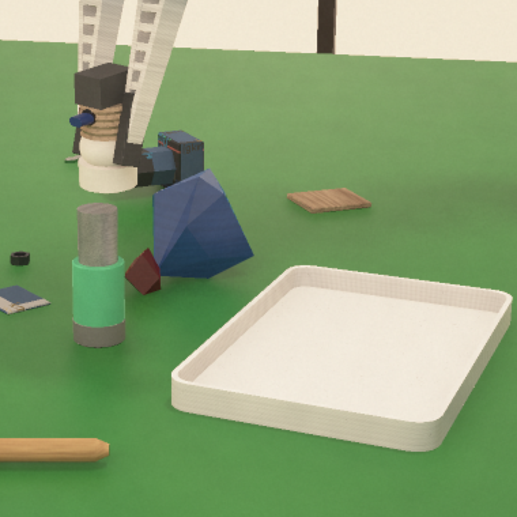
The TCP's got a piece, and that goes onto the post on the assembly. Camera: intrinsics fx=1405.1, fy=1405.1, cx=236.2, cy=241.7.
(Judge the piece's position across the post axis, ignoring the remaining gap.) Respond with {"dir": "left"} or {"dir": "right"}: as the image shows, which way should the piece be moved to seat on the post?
{"dir": "left"}
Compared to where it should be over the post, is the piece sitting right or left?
right
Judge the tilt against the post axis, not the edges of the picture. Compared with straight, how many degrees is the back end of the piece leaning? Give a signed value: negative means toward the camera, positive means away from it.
-5°
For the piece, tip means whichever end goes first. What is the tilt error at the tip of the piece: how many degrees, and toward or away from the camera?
5° away from the camera
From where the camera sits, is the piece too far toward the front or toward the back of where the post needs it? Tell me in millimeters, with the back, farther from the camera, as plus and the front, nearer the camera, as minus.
-4.8 mm
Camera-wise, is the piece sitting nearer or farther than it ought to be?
nearer
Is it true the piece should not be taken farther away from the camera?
No
